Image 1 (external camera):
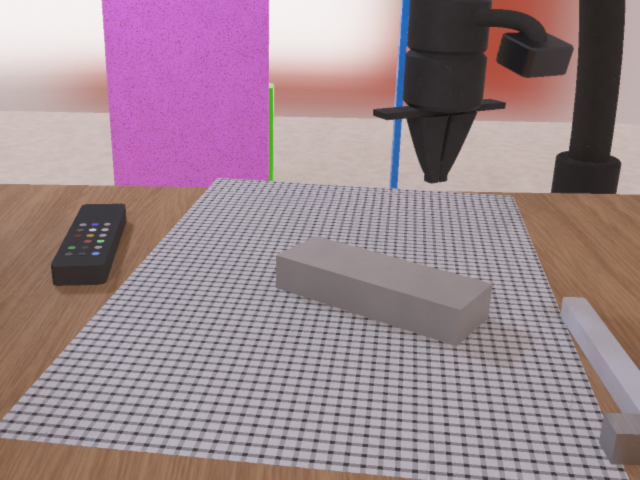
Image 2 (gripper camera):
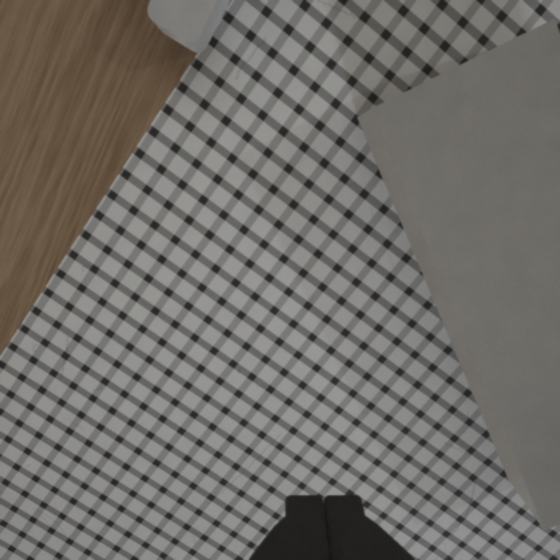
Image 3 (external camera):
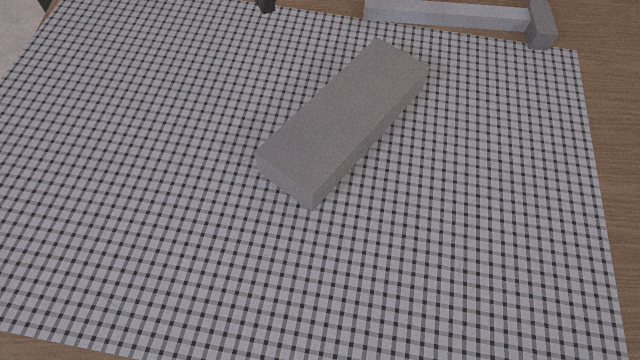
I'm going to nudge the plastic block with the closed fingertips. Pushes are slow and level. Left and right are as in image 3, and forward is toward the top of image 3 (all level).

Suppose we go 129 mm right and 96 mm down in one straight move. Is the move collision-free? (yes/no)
no
